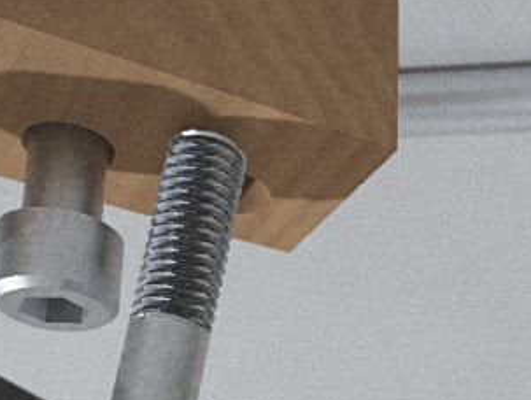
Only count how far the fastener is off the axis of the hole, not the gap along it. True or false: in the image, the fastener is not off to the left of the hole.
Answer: False
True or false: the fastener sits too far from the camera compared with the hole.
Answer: False
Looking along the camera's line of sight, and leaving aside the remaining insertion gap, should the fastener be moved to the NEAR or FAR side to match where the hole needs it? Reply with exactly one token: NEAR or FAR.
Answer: FAR
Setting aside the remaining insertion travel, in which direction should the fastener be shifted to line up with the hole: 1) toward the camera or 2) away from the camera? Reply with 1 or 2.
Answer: 2
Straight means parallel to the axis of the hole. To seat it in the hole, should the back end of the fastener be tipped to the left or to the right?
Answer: right
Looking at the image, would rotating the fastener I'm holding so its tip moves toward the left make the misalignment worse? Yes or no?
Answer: No
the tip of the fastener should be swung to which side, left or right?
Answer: left
